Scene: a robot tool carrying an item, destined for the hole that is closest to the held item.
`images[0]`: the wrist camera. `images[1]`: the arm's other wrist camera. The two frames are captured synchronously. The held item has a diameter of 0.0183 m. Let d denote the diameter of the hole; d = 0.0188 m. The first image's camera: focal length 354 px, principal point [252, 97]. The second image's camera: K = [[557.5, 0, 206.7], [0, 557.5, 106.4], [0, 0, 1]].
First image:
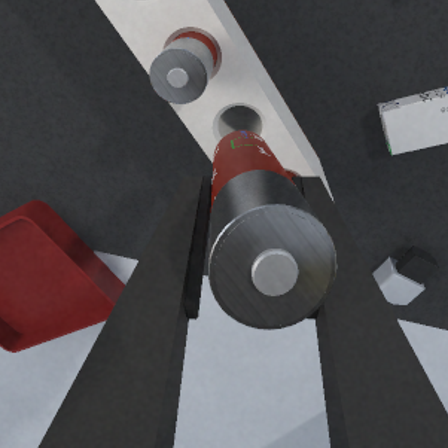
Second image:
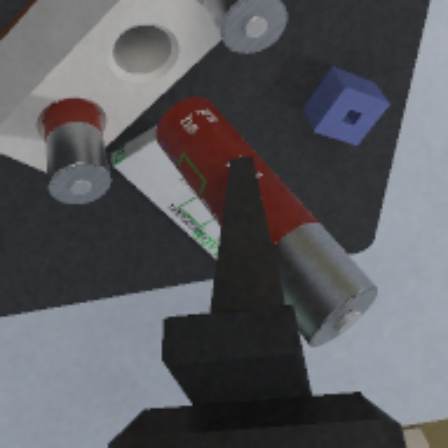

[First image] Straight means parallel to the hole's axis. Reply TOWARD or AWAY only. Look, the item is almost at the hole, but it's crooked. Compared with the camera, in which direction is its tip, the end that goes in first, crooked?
AWAY
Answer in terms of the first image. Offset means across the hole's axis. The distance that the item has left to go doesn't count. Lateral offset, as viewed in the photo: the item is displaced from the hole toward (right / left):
Right
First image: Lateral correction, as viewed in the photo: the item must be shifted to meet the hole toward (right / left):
Left
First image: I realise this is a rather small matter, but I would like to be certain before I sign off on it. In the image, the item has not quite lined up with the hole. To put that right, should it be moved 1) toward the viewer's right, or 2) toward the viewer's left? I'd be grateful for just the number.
2
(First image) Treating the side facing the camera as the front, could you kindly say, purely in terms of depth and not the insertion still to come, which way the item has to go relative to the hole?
Toward the back
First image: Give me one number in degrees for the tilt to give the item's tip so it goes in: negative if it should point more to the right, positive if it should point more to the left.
-4°
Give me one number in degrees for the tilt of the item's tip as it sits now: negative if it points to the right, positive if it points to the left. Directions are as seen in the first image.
+4°
